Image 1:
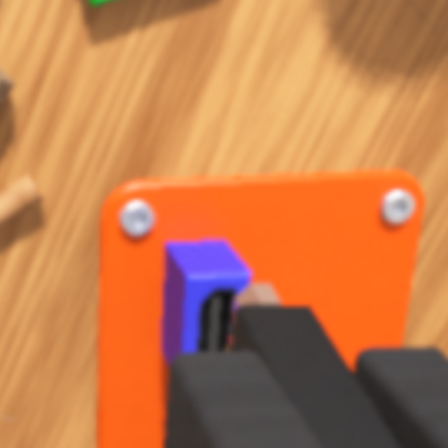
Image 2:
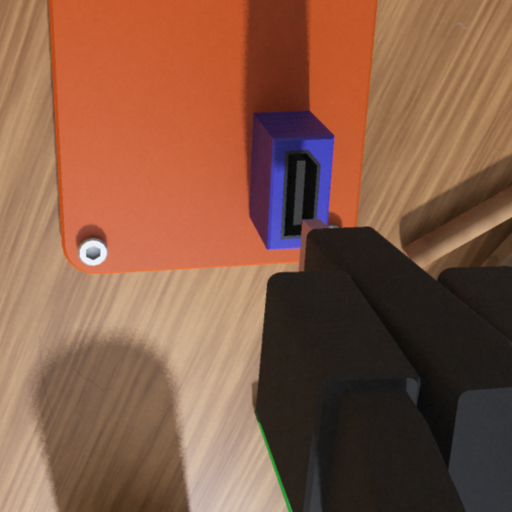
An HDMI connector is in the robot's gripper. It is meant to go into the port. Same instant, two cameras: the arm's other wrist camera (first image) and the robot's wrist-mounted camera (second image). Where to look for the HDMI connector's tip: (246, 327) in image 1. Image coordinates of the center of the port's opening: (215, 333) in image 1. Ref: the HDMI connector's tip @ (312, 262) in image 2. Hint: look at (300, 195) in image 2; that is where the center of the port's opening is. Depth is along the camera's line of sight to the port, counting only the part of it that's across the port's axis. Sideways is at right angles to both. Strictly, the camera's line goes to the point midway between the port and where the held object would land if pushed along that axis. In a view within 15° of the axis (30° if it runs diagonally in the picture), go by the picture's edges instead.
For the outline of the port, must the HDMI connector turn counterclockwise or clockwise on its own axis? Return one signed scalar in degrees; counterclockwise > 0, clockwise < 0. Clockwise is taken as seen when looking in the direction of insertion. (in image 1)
2.0
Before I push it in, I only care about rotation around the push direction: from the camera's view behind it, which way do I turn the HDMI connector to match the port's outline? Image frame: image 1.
Counterclockwise
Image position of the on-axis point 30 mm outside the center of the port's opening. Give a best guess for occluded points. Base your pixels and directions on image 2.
(365, 284)
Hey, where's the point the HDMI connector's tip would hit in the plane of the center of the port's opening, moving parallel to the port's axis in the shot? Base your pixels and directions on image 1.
(223, 295)
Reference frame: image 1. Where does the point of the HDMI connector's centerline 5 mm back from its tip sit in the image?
(255, 346)
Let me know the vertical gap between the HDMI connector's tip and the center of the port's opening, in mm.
11.0 mm
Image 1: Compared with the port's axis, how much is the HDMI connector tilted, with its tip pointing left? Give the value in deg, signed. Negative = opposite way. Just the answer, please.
-5.2
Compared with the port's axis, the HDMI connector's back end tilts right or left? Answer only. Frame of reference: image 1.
Left
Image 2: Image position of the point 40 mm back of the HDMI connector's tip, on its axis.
(443, 405)
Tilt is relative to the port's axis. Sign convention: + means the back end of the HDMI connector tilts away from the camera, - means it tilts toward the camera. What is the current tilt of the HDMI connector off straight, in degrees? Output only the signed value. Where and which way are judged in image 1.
+2.0
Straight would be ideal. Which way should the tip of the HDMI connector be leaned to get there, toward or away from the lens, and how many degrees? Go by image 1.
Away from the lens, 2.0°
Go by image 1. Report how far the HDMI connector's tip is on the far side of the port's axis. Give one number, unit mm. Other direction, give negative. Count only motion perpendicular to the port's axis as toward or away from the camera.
-4.9
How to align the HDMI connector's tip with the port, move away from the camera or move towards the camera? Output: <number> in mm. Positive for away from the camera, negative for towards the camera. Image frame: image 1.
4.9
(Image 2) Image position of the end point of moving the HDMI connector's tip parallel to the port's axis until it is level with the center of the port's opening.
(293, 231)
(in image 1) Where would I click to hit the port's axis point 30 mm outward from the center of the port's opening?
(284, 443)
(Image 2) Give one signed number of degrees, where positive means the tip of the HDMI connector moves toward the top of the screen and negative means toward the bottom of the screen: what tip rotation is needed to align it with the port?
4.6
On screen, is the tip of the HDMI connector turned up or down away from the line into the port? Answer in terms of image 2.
down
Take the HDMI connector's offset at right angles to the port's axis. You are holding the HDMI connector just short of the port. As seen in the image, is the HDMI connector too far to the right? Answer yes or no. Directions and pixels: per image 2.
No
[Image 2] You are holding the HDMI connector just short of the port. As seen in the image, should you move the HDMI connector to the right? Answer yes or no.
Yes
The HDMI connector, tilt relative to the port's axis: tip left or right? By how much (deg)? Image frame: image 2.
Left, 3.2°
